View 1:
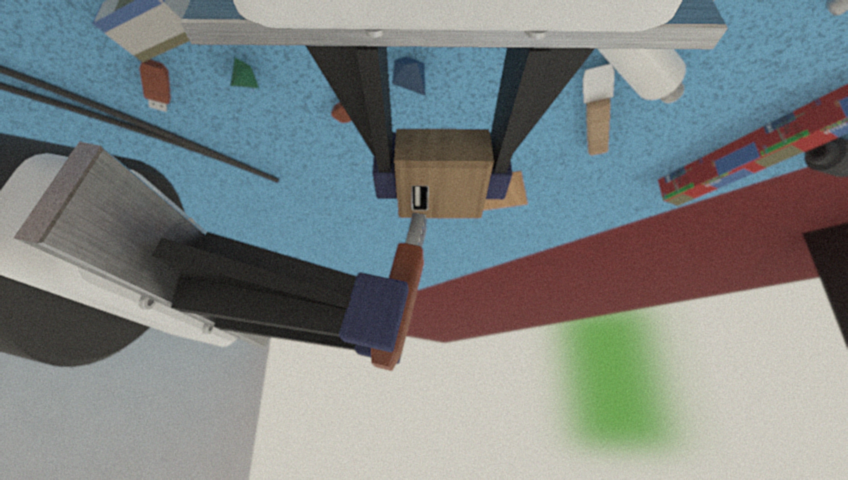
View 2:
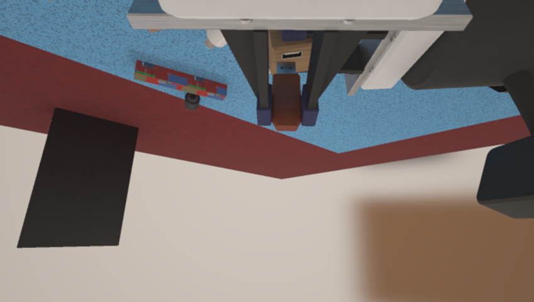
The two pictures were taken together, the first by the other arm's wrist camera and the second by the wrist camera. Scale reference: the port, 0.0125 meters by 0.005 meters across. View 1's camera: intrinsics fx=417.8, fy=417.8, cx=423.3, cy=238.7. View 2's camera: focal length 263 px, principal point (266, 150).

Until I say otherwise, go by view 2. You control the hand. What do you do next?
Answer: Swing the grasped flash drive's back end 7.0° right and 14.7° away from the camera, pivoting on its tip. Move the grasped flash drive 4.9 mm right and 1.0 mm away from the camera. Then push it straight in.
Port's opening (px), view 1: (420, 198)
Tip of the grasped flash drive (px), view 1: (420, 221)
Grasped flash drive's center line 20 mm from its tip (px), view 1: (405, 275)
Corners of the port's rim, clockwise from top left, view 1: (412, 186), (427, 186), (427, 209), (412, 209)
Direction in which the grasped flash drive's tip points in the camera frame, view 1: [0.22, -0.89, 0.39]
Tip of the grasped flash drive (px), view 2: (285, 64)
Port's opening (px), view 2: (291, 55)
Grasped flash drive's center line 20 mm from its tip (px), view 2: (286, 88)
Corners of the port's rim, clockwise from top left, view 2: (282, 53), (302, 51), (301, 56), (282, 58)
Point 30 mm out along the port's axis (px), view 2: (300, 97)
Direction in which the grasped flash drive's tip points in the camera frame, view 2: [0.03, -0.88, 0.48]
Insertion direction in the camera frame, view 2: [-0.15, -0.95, 0.27]
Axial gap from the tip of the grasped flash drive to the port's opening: 5.9 mm
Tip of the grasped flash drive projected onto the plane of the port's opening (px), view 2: (284, 56)
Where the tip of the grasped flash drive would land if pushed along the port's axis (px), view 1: (420, 207)
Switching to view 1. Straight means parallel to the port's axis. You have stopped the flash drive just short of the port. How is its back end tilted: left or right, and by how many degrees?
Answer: Left, 12.9°
